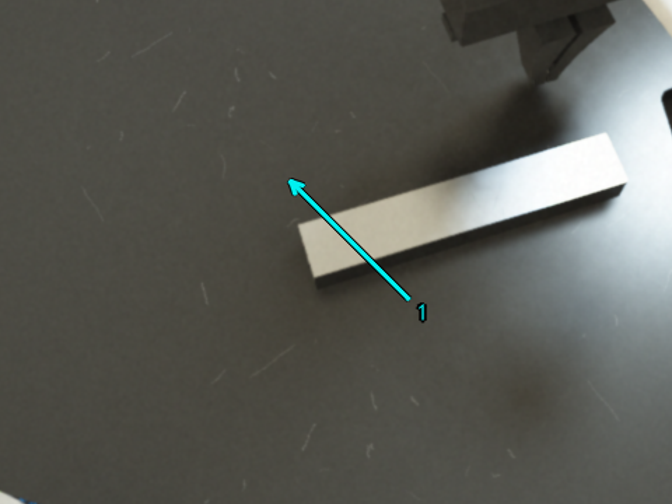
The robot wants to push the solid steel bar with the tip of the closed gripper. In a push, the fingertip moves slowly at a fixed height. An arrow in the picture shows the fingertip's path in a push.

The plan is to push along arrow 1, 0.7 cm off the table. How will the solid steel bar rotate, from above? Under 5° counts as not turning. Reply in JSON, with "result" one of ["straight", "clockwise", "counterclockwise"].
{"result": "clockwise"}
